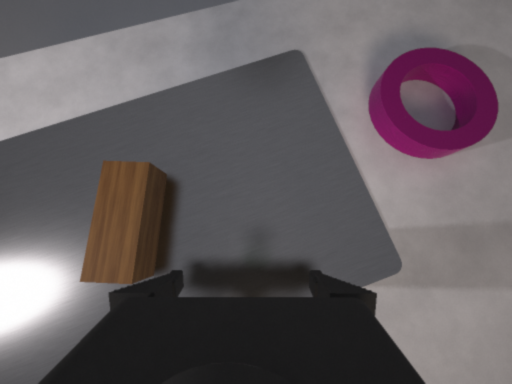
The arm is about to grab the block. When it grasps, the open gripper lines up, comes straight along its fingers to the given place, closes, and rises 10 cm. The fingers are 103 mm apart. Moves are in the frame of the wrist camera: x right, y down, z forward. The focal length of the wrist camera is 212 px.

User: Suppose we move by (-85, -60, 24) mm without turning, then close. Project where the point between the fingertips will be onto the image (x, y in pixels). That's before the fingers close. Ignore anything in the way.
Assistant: (155, 204)

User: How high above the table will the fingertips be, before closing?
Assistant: 19 mm

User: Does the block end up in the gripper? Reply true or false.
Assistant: true

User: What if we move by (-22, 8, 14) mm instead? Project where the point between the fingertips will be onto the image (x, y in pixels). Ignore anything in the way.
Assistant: (222, 280)

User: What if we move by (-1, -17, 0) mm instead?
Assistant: (245, 258)

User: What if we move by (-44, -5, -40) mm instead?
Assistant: (174, 296)

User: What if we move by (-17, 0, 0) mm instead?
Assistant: (225, 278)
